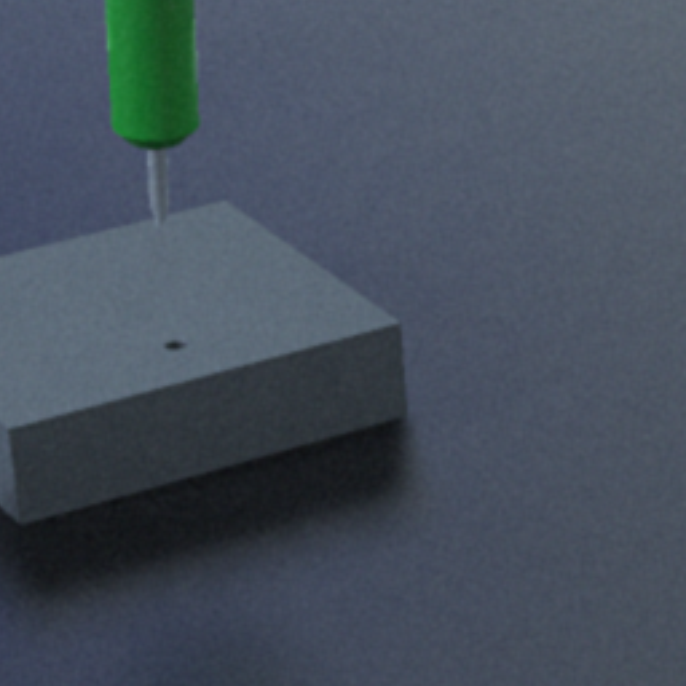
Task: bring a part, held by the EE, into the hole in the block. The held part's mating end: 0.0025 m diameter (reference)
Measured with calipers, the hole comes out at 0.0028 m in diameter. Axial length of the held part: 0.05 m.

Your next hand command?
Tilt the part's back end 3.1° left, pivoting on its leading end. Move the part 7.2 mm closer to the camera. Then push it straight in.
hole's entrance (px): (175, 344)
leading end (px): (160, 230)
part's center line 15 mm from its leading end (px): (155, 122)
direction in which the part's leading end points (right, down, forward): [-0.01, 0.89, 0.46]
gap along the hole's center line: 13.2 mm
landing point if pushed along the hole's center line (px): (170, 323)
